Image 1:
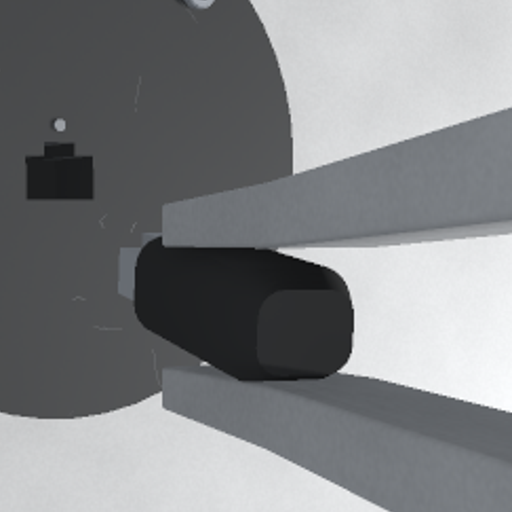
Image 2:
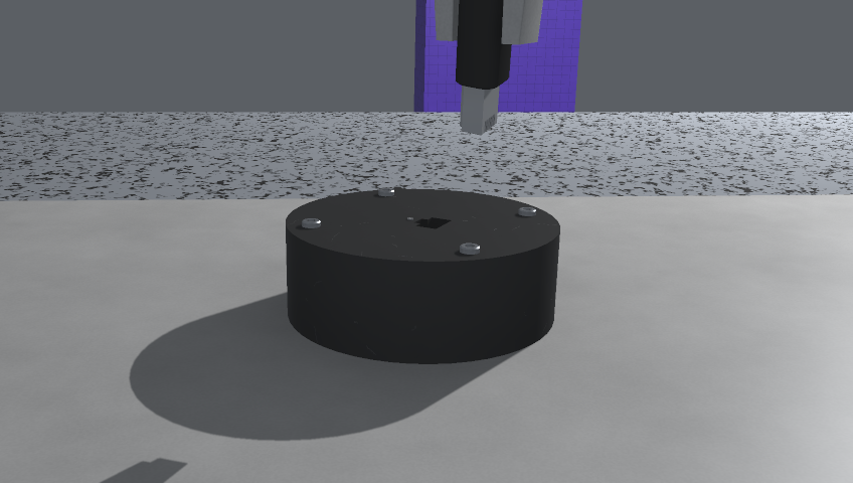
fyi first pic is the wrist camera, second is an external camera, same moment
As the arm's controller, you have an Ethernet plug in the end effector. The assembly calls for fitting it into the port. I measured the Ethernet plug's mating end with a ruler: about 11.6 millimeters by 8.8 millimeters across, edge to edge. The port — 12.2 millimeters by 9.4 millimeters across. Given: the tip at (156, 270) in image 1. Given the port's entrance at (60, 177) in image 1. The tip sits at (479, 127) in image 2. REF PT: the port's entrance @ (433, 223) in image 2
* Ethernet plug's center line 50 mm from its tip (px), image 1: (292, 327)
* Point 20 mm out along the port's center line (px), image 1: (115, 173)
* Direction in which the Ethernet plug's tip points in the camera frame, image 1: [-0.32, -0.10, 0.94]
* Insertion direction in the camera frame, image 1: [-0.50, 0.00, 0.87]
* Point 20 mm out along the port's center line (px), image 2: (435, 162)
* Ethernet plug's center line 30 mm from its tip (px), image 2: (485, 30)
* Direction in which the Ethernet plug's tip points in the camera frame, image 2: [-0.03, 0.87, 0.49]
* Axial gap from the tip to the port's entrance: 3.23 cm
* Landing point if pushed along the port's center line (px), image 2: (475, 229)
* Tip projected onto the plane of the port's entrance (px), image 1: (61, 265)
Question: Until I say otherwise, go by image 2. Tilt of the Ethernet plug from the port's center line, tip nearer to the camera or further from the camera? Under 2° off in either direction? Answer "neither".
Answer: Further
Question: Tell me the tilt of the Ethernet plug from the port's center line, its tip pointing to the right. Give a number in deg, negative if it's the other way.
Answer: -1
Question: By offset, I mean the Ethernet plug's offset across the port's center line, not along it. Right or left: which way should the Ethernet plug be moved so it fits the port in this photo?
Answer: left
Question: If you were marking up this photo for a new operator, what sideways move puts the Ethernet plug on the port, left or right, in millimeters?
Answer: Left, 13.3 mm
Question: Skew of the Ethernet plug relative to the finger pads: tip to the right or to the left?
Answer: Left
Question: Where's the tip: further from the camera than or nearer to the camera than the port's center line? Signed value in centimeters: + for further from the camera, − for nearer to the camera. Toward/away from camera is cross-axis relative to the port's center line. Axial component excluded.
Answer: -0.57
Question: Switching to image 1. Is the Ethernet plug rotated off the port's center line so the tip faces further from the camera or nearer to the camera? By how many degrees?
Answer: Further, 11°
